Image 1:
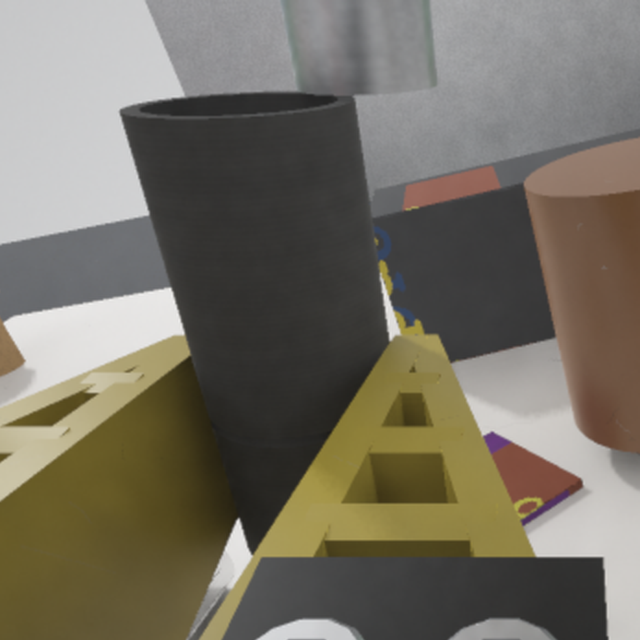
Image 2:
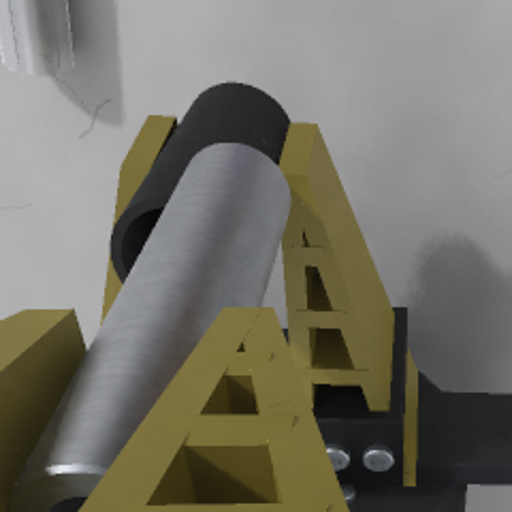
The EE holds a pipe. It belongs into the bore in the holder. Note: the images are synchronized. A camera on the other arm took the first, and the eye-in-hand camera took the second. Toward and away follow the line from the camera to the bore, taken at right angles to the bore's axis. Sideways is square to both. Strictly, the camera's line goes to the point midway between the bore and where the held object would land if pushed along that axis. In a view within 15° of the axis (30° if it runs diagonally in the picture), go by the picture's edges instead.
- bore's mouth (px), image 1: (242, 103)
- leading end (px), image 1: (368, 86)
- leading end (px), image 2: (237, 194)
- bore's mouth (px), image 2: (182, 262)
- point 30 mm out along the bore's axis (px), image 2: (117, 401)
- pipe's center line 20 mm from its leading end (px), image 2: (203, 276)
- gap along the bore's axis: 0 mm
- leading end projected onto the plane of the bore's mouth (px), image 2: (238, 193)
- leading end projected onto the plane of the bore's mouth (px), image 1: (368, 89)

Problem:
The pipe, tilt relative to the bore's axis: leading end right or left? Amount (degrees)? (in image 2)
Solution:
0.3° left

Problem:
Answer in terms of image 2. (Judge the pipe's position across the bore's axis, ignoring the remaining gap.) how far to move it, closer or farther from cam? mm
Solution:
farther, 13 mm

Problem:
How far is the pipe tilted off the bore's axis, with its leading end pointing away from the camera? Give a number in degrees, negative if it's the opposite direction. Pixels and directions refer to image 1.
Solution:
+0.8

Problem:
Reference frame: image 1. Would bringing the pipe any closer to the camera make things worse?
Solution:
No
